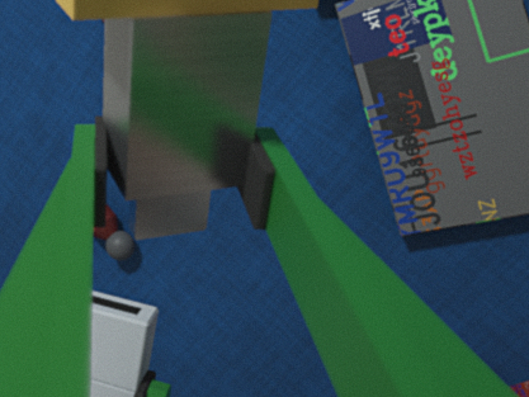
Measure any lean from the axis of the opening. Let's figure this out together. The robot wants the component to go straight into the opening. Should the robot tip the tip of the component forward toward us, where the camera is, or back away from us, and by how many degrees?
Forward toward us, 20.6 degrees.

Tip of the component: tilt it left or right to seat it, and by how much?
Left by 5.1°

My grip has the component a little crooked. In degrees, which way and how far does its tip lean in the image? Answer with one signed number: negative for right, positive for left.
-5.1°

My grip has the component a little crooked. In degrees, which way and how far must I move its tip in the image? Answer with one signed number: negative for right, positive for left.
5.1°

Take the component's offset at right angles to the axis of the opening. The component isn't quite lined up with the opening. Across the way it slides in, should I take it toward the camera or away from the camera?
away

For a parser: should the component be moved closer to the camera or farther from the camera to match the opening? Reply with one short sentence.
It should be moved farther from the camera.

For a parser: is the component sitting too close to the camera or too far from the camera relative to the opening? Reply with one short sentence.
It is too close to the camera.

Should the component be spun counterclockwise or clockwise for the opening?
Clockwise

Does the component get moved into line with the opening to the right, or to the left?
left

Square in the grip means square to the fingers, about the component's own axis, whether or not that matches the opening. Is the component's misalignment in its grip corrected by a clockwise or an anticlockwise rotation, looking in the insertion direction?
Clockwise

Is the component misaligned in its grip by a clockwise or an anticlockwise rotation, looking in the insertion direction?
Anticlockwise
